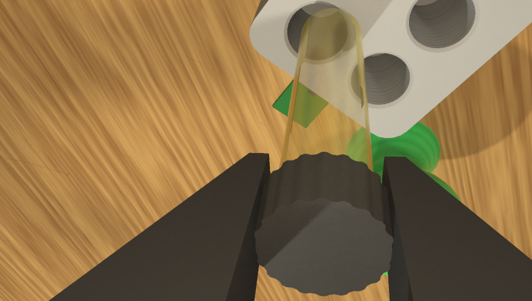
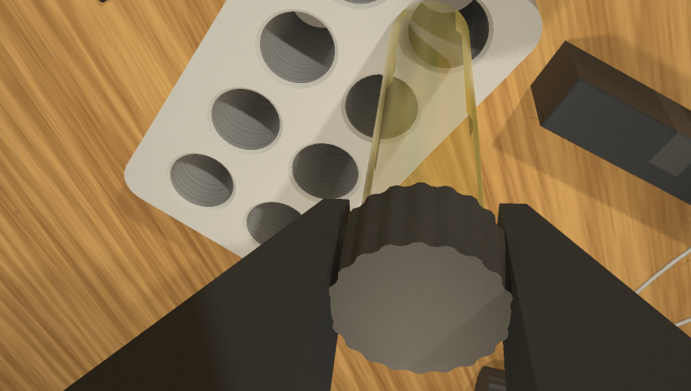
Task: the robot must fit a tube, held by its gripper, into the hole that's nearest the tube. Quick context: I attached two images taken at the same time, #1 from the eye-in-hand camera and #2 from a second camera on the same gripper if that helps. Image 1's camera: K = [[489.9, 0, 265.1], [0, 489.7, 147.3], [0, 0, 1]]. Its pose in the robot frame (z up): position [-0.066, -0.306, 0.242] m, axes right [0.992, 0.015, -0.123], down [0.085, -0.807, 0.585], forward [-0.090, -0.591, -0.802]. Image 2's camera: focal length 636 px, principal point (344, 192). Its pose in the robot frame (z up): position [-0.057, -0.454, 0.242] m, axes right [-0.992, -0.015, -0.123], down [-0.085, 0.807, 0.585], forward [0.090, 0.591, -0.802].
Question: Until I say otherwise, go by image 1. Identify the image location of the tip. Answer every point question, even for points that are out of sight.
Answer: (331, 36)
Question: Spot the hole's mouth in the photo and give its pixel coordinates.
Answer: (317, 34)
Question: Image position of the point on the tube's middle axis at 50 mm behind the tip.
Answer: (328, 104)
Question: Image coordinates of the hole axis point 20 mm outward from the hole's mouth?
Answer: (315, 56)
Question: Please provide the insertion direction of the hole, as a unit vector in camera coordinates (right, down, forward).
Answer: [0.12, -0.58, 0.80]
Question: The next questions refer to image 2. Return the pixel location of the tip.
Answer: (429, 38)
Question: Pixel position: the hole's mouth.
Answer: (448, 32)
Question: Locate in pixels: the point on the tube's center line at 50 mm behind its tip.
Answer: (426, 124)
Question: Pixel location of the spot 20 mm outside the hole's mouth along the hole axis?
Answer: (448, 61)
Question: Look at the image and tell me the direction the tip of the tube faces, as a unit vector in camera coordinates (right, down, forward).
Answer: [0.12, -0.58, 0.80]
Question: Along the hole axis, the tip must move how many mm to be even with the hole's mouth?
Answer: 3 mm
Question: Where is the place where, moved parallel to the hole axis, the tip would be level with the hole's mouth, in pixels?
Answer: (429, 33)
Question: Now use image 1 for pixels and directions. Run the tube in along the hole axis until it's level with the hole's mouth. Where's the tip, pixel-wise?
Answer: (331, 33)
